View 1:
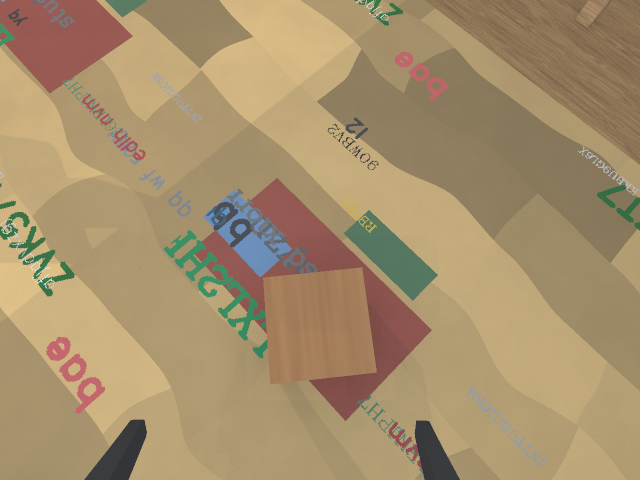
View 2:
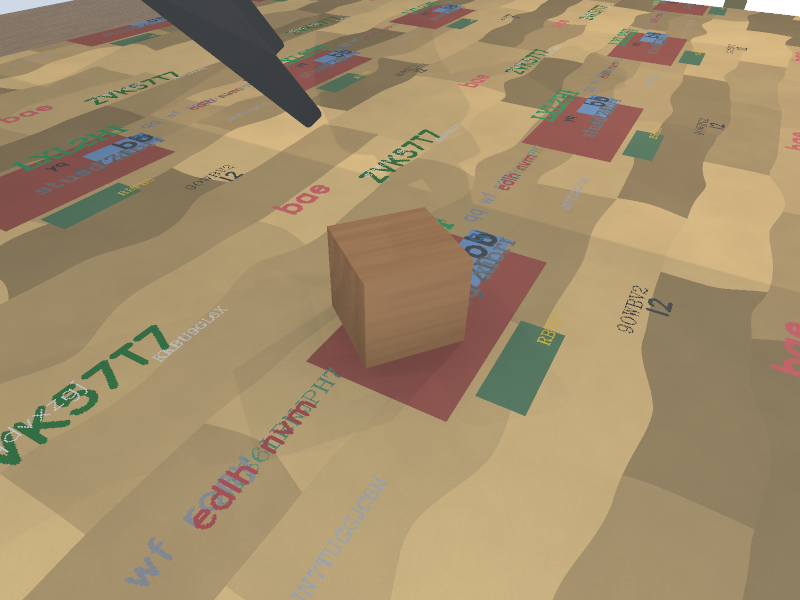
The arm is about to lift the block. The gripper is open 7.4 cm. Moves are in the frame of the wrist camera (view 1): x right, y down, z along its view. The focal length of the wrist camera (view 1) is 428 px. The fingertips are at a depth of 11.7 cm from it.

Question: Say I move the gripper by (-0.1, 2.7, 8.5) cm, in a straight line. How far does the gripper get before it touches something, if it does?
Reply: All the way

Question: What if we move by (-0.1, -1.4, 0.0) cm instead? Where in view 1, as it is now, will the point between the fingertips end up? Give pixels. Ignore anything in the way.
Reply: (277, 376)

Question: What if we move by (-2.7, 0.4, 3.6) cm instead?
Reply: (215, 393)

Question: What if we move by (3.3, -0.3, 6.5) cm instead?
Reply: (372, 352)

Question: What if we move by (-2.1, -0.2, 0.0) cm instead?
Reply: (204, 419)
